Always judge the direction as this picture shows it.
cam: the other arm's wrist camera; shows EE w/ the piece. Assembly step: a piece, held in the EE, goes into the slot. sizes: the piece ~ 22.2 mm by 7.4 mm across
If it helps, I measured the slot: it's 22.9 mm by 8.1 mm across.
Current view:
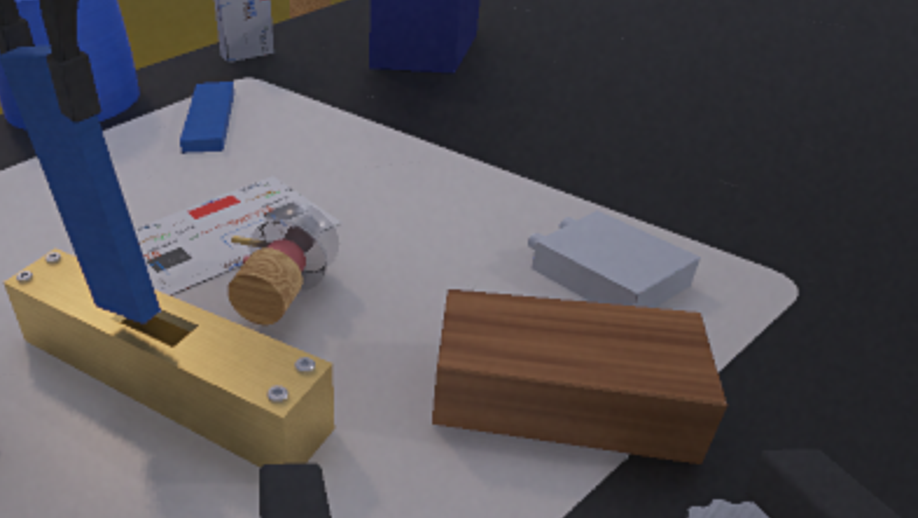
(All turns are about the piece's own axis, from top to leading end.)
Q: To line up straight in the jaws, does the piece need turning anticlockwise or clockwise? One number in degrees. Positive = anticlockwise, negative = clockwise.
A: -13
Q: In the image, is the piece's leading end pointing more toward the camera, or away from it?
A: away
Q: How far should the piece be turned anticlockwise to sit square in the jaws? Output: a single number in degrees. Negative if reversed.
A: -13
